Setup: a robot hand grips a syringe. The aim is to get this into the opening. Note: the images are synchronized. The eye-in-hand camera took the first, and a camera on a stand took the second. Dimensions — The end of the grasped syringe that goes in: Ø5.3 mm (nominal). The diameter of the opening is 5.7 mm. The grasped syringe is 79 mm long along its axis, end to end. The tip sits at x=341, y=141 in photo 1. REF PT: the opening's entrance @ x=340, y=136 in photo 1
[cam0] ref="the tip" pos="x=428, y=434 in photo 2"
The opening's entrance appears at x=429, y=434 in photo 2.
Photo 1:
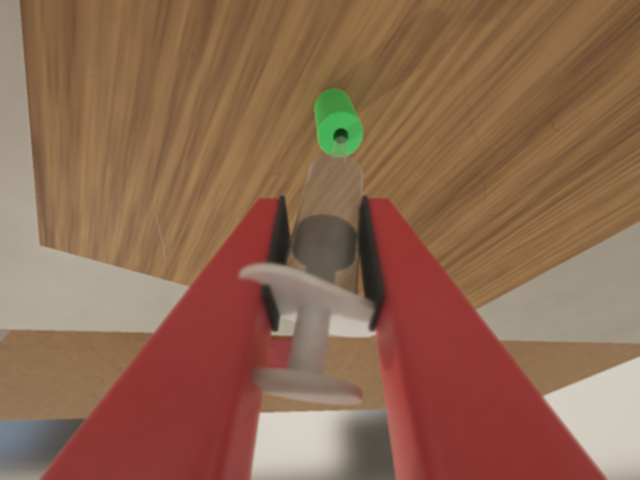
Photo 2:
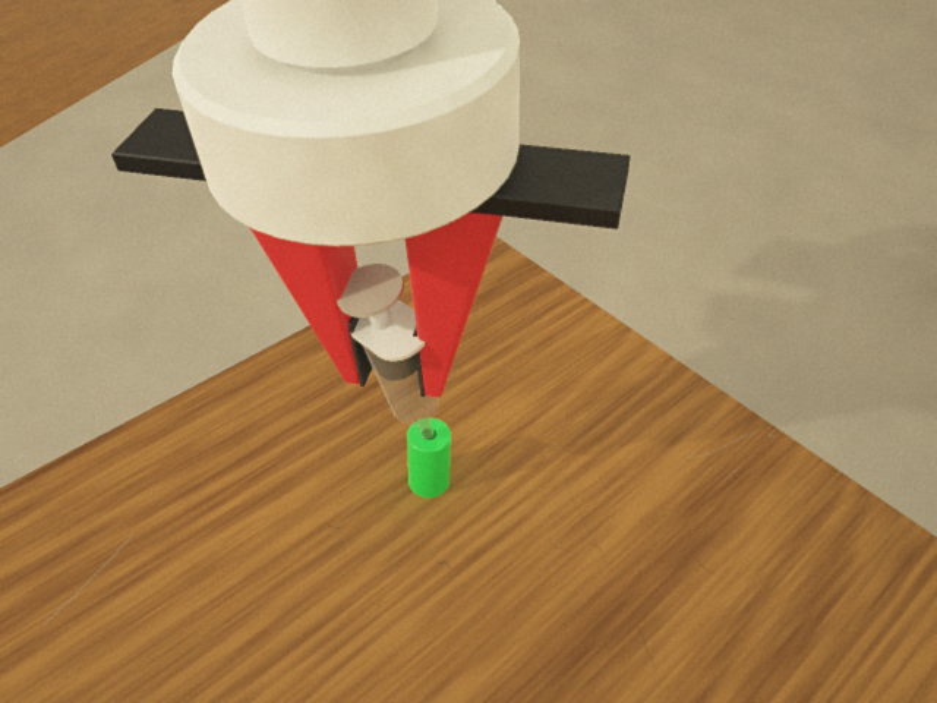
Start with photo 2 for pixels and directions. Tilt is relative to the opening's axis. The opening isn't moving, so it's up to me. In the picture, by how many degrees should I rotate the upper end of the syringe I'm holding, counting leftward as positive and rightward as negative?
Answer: -13°

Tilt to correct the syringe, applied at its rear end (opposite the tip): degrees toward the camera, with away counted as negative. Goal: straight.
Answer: -5°

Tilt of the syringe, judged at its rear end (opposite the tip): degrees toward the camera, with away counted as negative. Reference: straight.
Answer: 5°

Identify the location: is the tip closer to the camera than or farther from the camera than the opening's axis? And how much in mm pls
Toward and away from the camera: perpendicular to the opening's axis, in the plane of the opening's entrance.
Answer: closer, 1.5 mm

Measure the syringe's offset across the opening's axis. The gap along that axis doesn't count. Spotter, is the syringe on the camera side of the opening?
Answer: Yes
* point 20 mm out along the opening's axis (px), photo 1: x=348, y=162
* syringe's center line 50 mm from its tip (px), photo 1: x=323, y=256
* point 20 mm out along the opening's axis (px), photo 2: x=429, y=398
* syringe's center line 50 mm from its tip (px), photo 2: x=393, y=349
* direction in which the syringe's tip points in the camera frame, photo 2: [0.18, 0.63, 0.76]
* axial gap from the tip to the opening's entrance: 1.4 mm
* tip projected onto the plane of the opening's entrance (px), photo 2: x=428, y=437
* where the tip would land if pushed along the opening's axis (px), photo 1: x=340, y=140

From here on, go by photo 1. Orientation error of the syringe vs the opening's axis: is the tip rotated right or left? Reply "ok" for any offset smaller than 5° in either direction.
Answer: right

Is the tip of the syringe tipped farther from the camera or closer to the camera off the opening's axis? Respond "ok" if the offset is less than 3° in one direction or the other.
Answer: closer

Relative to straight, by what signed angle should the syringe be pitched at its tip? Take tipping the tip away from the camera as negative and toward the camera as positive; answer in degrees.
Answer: -4°
